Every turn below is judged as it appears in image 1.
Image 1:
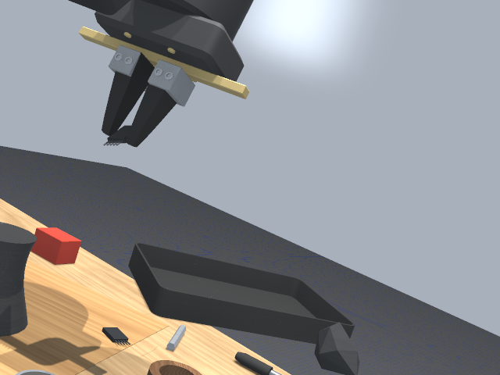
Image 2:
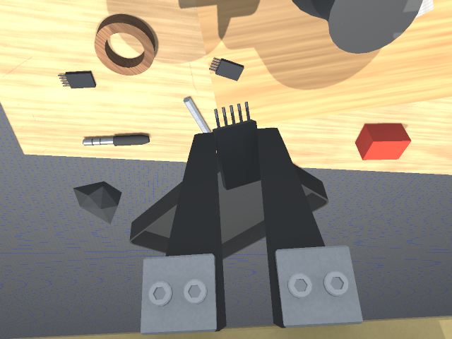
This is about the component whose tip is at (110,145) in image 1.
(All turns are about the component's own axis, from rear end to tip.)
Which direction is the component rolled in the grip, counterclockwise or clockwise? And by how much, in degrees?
19.5° counterclockwise
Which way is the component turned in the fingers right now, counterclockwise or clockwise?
Counterclockwise
